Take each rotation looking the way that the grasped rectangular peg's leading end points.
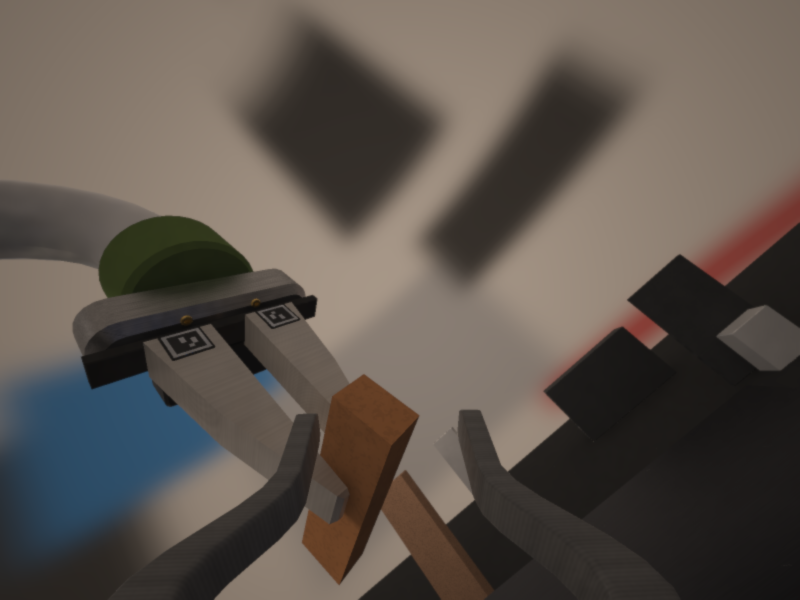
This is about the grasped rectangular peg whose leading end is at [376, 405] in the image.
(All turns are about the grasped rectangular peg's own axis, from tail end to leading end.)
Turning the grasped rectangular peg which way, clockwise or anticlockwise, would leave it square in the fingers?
anticlockwise

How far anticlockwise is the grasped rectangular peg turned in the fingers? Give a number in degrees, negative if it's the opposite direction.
-6.1
